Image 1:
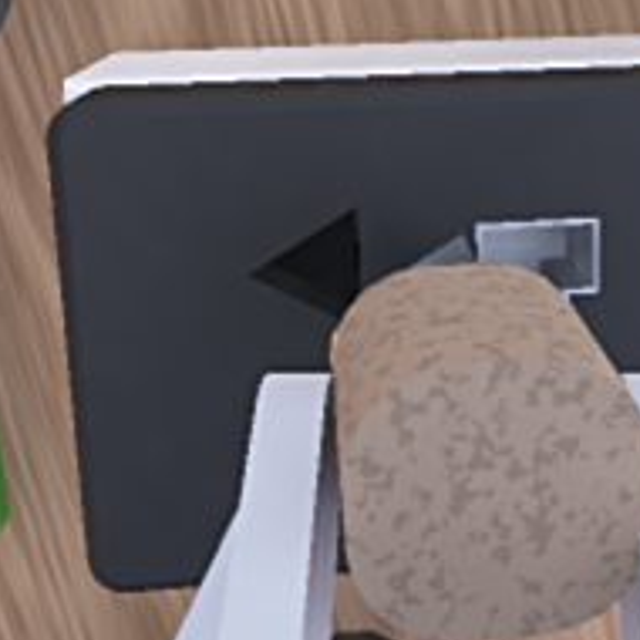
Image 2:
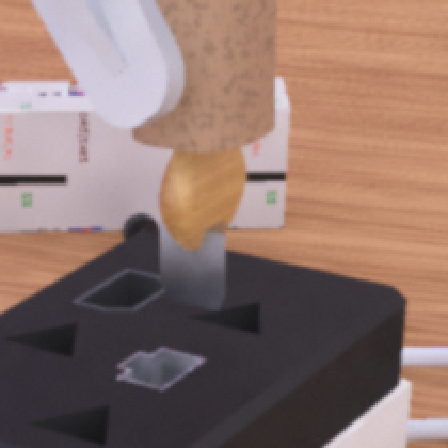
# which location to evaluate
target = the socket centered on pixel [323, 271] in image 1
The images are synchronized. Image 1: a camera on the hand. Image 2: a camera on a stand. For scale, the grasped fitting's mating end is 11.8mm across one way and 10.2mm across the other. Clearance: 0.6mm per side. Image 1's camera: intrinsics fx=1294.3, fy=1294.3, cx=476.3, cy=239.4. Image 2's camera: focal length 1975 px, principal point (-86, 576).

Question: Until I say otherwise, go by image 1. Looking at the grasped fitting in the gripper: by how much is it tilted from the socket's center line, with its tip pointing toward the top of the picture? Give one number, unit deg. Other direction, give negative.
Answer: +2
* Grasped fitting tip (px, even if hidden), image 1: (427, 284)
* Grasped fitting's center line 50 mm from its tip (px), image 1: (500, 501)
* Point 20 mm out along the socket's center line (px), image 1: (328, 322)
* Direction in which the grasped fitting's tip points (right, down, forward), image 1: [-0.13, -0.25, 0.96]
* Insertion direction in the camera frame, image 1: [-0.14, -0.21, 0.97]
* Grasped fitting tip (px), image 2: (203, 301)
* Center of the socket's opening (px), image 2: (236, 318)
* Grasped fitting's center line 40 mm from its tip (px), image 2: (203, 50)
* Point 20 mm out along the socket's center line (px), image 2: (241, 202)
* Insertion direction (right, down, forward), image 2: [0.04, 0.86, 0.51]
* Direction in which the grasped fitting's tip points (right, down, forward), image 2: [0.07, 0.87, 0.48]
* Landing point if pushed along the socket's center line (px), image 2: (201, 339)
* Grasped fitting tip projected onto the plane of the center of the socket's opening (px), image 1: (420, 269)
